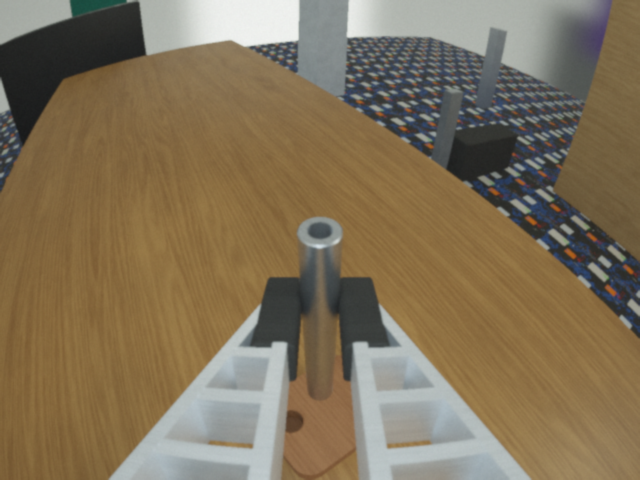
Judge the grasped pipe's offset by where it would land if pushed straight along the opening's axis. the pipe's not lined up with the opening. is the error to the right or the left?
to the right
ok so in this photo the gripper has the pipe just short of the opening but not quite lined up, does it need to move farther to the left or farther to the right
farther to the left
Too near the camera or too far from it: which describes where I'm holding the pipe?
Too far from it.
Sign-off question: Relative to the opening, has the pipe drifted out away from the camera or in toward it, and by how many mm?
Out away from the camera, 2.8 mm
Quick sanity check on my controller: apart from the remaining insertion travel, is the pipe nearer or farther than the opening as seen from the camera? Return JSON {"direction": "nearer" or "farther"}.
{"direction": "farther"}
